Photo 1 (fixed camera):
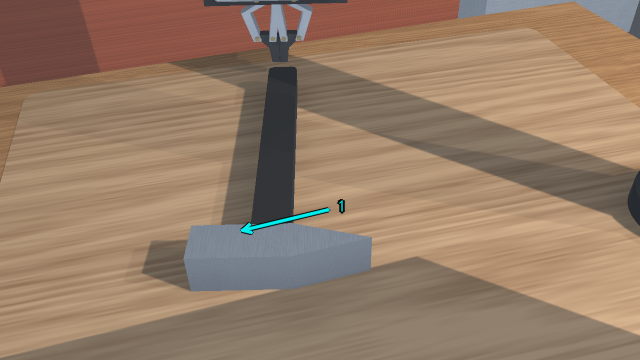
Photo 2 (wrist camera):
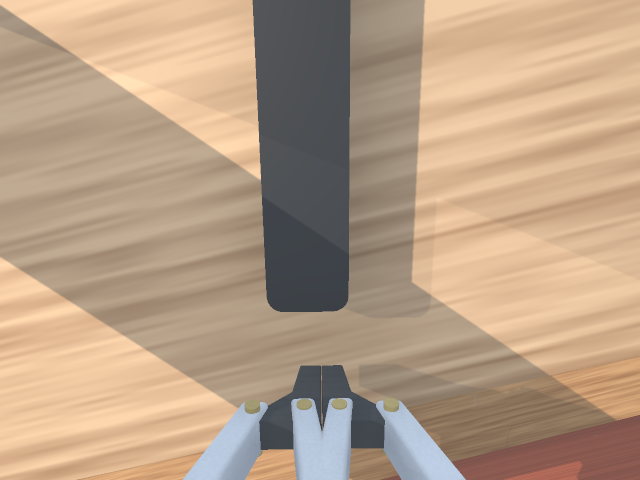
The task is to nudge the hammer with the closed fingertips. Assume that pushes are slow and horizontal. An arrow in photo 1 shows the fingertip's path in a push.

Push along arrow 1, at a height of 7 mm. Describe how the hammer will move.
It slides, and turns counterclockwise by about 50° (seen from above).
